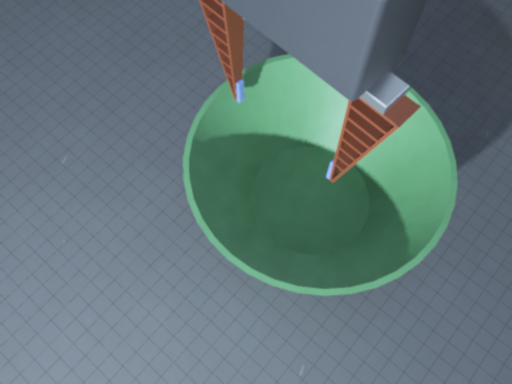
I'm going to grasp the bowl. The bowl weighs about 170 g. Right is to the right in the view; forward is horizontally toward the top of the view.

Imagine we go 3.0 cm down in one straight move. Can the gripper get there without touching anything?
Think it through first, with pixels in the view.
Path of the gripper's tip: (283, 136) to (281, 159)
Height above the table: 5.8 cm to 2.9 cm
After 1.3 cm, a finger hits the bowl at (239, 106).
Answer: No
